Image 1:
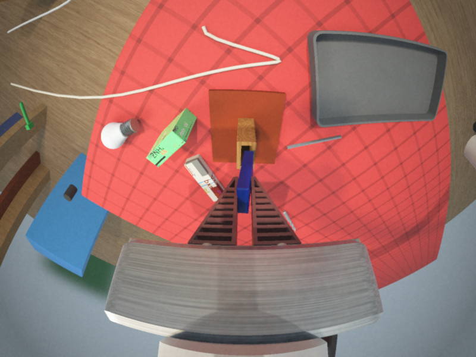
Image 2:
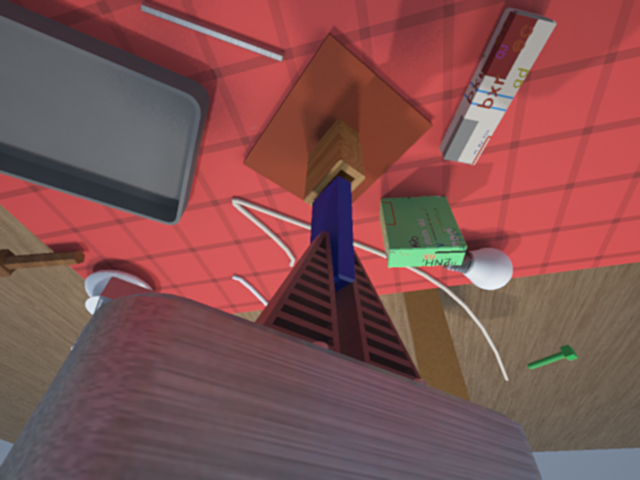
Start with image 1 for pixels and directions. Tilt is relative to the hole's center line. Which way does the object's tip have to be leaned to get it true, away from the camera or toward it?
Toward
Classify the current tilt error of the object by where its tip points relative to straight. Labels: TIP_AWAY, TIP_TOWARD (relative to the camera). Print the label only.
TIP_AWAY
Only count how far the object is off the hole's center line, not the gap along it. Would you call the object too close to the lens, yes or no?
No
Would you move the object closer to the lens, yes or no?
Yes
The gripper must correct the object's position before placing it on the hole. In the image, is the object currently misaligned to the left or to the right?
To the right
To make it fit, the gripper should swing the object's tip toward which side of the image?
Left
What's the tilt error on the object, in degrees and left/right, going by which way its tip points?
5° right
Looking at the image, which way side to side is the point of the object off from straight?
Right
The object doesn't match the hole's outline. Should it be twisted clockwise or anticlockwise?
clockwise
